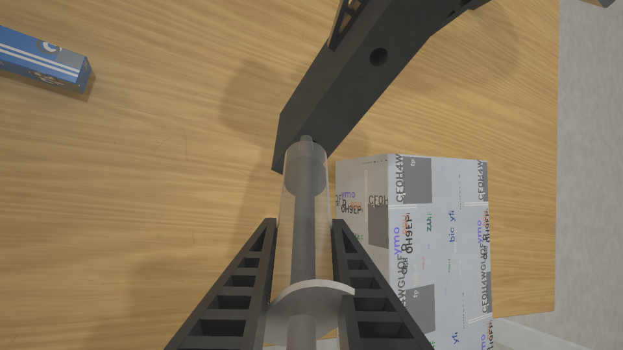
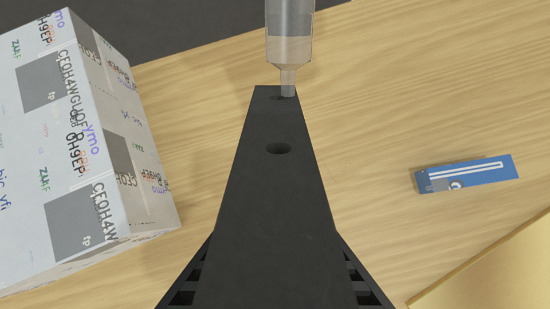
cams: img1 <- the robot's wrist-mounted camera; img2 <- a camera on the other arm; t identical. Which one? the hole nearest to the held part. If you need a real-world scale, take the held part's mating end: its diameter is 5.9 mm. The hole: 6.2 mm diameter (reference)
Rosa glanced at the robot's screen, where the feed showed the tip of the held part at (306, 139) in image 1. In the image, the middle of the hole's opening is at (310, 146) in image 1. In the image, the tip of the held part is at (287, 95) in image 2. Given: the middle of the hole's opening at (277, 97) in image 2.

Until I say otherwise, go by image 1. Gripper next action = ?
Shift the held part 1.8 mm to the right and 4.3 mm away from the viewer. Then slide it straight in.
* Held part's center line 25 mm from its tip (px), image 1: (305, 181)
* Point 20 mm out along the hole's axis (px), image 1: (310, 178)
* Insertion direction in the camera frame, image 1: [0.00, -0.65, 0.76]
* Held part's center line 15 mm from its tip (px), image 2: (288, 50)
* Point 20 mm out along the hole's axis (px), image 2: (277, 39)
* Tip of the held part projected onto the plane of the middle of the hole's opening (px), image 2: (287, 99)
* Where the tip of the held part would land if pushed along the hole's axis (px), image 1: (306, 137)
